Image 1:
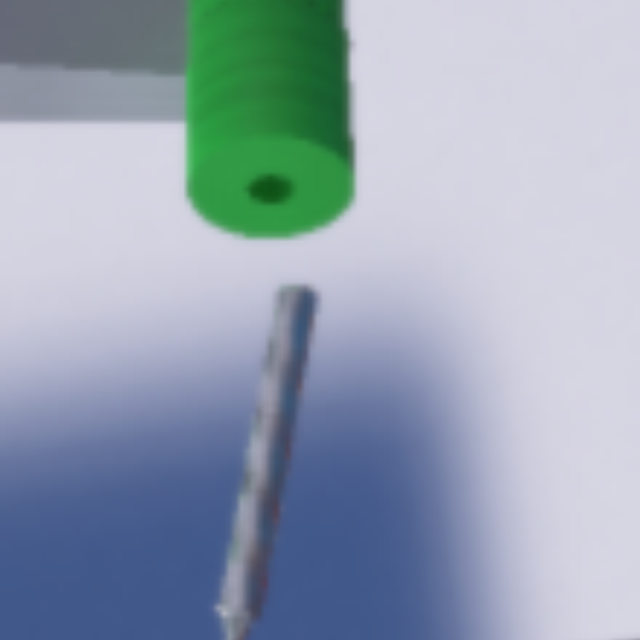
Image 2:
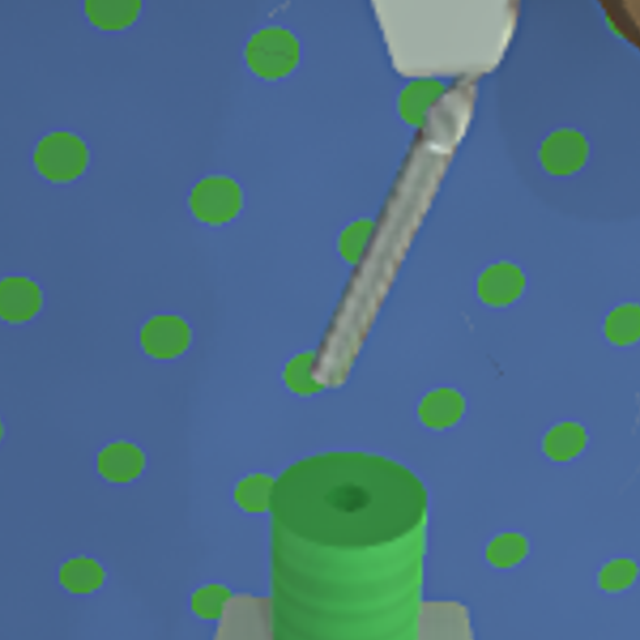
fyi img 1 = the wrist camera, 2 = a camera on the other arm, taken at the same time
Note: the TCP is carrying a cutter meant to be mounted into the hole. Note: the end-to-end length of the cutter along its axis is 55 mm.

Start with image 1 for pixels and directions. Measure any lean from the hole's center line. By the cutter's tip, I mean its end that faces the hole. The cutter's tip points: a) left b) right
b
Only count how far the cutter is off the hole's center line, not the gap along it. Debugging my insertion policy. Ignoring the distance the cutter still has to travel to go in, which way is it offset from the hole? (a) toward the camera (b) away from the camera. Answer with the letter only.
a
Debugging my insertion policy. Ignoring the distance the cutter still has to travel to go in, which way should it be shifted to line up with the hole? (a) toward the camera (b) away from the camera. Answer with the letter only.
b
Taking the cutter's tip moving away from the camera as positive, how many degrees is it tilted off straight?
-18°
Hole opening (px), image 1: (271, 189)
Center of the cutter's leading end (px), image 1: (299, 289)
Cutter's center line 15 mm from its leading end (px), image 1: (263, 485)
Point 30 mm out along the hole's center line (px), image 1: (279, 531)
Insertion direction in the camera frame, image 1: [-0.02, -0.90, 0.44]
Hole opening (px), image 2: (348, 497)
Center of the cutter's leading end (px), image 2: (326, 374)
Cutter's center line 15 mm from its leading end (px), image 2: (390, 237)
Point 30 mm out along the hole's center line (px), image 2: (358, 167)
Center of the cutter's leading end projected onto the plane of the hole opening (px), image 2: (324, 483)
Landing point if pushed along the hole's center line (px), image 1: (295, 173)
